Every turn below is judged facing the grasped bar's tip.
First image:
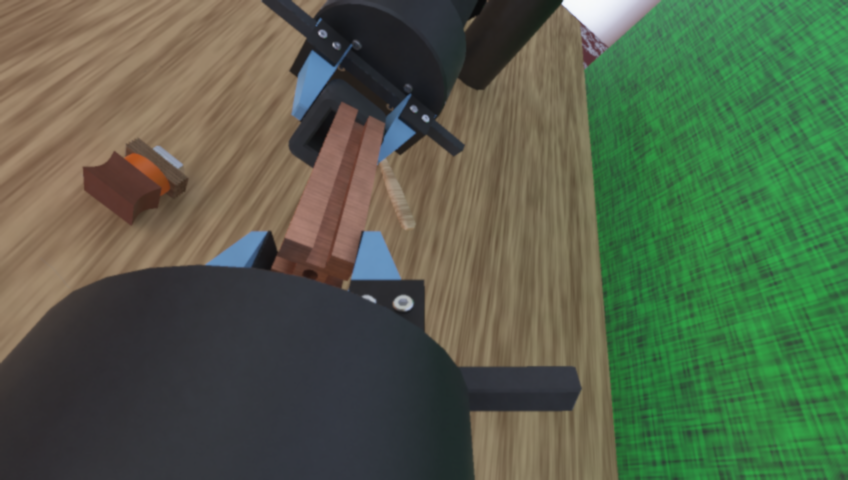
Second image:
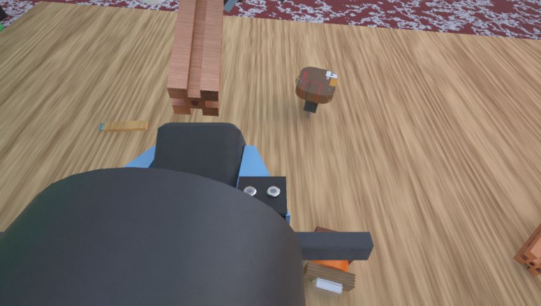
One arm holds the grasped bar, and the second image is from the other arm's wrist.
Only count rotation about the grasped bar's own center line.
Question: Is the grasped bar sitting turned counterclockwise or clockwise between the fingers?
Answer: Counterclockwise

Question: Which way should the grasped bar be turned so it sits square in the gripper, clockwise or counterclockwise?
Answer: Clockwise
